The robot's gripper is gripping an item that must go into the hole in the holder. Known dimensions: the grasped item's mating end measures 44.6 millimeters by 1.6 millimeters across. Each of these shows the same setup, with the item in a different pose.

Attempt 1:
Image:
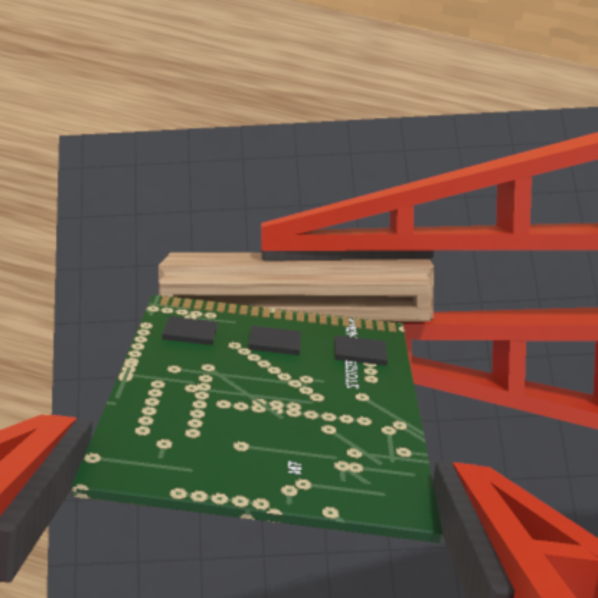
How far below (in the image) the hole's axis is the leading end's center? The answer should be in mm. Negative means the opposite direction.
0.3
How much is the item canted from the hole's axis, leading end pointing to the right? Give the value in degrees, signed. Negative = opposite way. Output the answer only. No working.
0.0
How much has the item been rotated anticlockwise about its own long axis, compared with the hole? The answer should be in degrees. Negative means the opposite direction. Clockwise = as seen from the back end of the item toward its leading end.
-6.8
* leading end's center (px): [276, 312]
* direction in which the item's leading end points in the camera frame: [0.09, -0.35, 0.93]

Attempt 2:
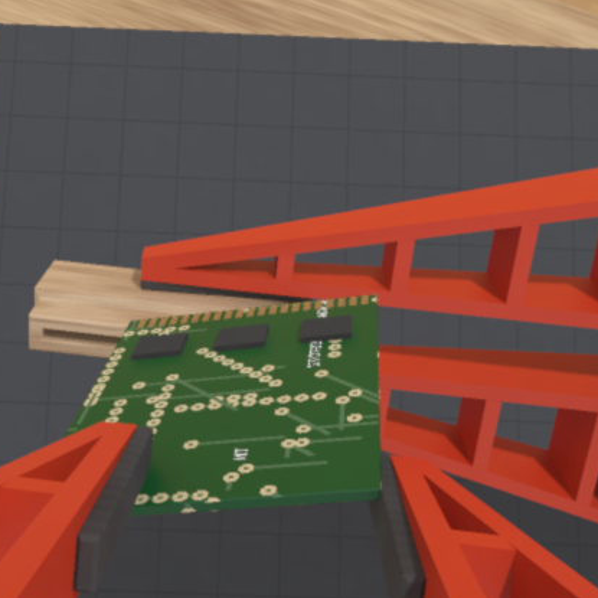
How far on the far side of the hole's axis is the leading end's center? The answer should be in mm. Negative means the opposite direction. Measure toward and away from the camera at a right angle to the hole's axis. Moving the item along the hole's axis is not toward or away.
-13.8
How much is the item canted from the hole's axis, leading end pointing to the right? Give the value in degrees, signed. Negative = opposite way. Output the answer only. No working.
2.9
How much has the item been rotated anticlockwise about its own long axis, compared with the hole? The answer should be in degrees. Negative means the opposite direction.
14.8
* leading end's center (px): [251, 311]
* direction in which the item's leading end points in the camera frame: [0.14, -0.34, 0.93]

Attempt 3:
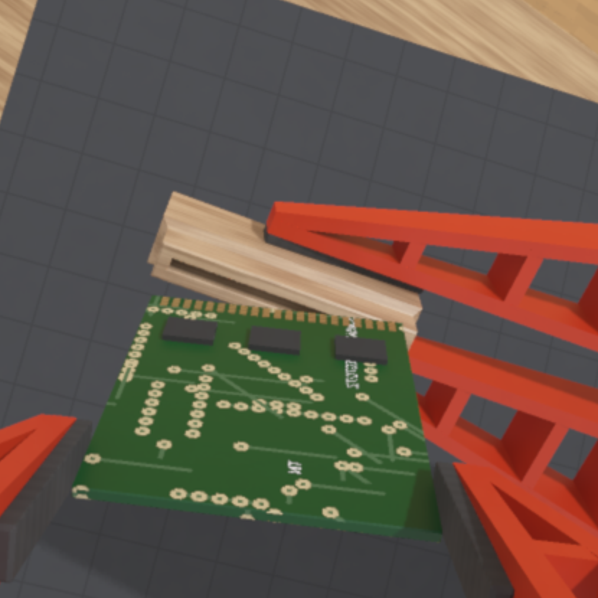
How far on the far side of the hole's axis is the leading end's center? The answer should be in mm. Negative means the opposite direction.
-1.9
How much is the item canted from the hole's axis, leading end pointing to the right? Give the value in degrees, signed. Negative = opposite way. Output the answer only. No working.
1.6
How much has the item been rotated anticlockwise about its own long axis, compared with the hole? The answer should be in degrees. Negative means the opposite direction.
15.4
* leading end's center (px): [276, 312]
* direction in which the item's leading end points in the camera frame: [0.09, -0.35, 0.93]

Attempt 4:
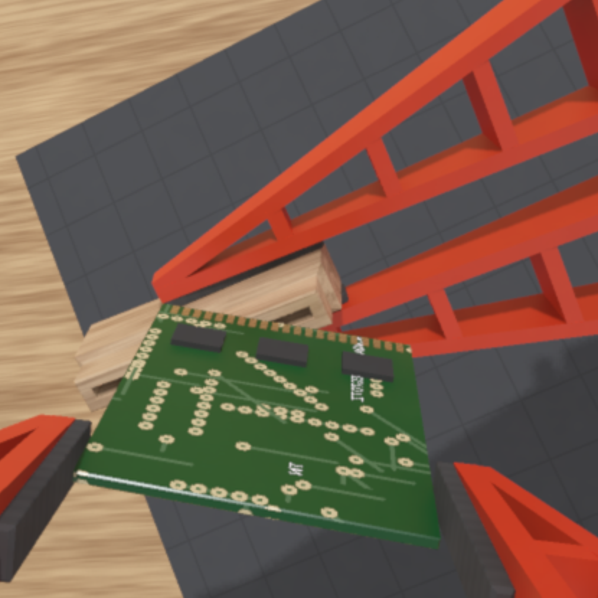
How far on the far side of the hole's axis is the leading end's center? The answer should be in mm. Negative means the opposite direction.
-10.3
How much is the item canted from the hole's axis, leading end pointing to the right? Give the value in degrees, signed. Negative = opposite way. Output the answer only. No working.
2.3
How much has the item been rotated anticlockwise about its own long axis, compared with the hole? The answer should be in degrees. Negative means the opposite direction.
-31.8
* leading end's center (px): [284, 327]
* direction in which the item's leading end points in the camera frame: [0.12, -0.29, 0.95]

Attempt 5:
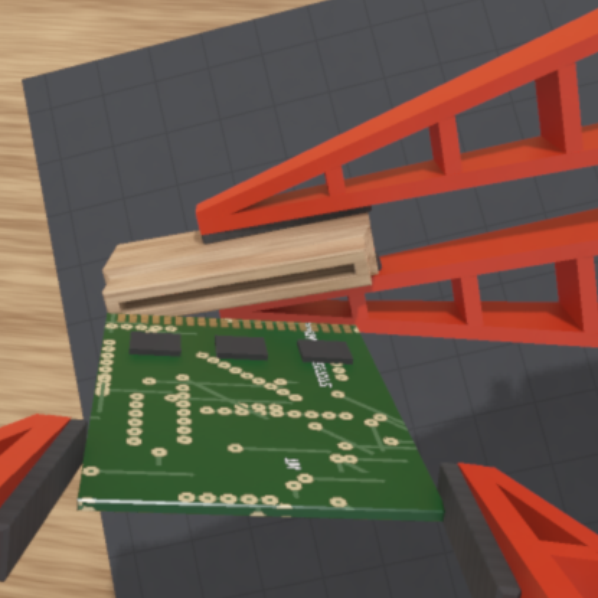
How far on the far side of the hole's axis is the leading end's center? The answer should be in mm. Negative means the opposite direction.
2.3
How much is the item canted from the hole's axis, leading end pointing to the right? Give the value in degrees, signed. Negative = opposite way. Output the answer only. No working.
-8.4
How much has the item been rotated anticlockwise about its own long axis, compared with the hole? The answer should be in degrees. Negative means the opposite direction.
-16.8
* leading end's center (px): [232, 322]
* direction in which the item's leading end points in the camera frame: [-0.07, -0.31, 0.95]

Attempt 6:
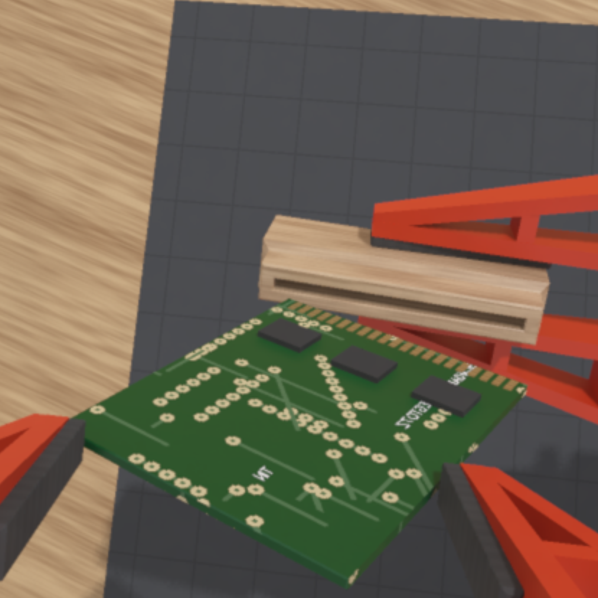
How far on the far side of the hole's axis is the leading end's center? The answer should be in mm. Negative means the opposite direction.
1.9
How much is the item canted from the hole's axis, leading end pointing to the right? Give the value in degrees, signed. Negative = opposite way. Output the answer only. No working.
23.6
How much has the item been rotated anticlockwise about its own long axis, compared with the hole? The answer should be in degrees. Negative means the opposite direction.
0.2
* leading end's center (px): [399, 342]
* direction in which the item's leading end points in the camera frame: [0.59, -0.25, 0.77]

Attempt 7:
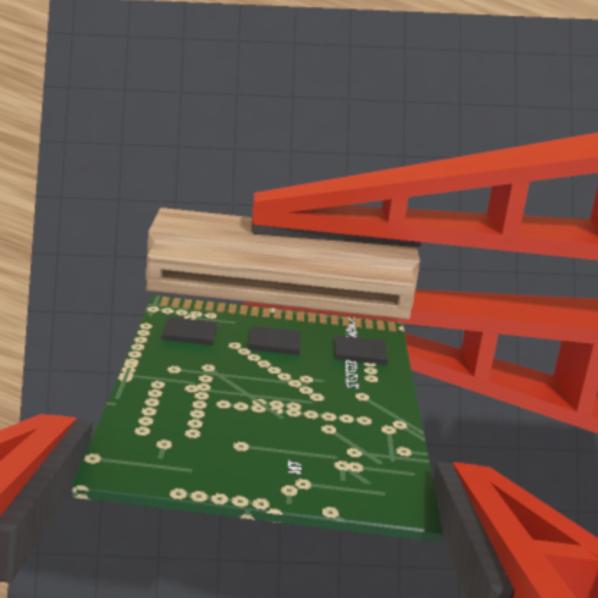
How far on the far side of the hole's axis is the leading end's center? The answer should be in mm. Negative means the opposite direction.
0.0
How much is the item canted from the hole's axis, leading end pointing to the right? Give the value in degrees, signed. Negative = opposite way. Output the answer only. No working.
0.0
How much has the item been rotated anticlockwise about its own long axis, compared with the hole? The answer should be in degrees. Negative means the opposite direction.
0.0
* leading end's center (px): [276, 312]
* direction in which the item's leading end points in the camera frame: [0.09, -0.35, 0.93]
